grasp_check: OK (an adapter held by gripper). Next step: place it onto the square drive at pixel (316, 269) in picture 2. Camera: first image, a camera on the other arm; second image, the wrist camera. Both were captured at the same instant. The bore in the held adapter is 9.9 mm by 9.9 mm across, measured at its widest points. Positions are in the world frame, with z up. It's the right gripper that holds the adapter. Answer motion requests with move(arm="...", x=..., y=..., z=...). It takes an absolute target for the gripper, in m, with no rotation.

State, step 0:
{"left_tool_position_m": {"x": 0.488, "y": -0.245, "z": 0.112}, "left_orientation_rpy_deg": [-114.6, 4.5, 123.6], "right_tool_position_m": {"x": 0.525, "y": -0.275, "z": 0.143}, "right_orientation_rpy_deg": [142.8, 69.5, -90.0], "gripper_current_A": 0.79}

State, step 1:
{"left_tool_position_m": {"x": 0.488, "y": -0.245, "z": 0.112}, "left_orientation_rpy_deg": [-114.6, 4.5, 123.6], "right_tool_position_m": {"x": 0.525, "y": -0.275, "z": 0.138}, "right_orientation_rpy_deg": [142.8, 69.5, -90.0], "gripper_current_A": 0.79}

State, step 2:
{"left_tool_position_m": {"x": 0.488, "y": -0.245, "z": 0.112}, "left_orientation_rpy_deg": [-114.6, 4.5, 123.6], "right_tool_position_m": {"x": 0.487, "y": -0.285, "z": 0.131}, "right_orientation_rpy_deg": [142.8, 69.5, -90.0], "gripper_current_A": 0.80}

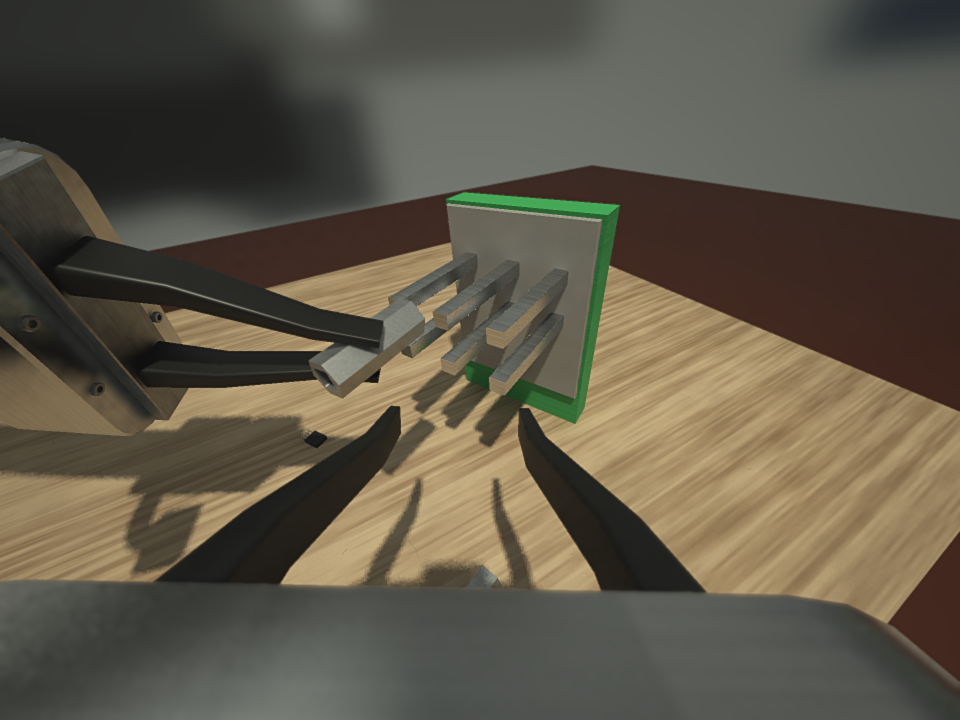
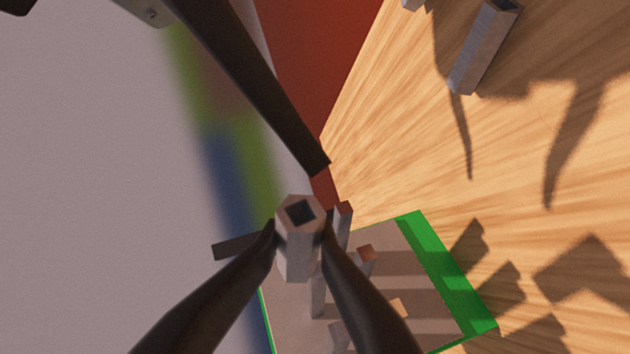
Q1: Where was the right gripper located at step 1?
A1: {"x": 0.525, "y": -0.275, "z": 0.138}
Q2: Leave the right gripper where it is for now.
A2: move(arm="right", x=0.487, y=-0.285, z=0.131)
